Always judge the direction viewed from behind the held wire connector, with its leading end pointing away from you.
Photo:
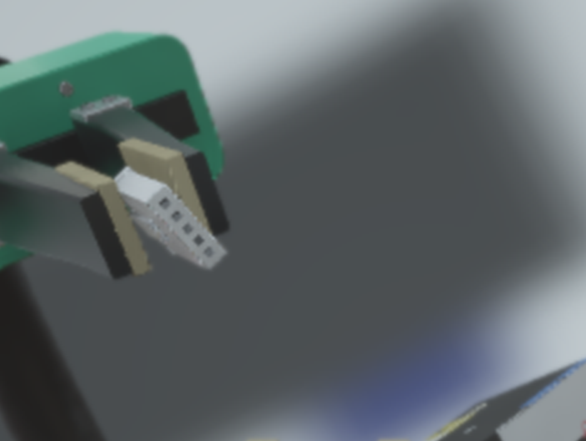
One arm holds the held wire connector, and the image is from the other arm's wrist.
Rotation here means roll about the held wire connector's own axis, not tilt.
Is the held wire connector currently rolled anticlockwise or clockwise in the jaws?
clockwise
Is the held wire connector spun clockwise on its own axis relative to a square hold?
yes
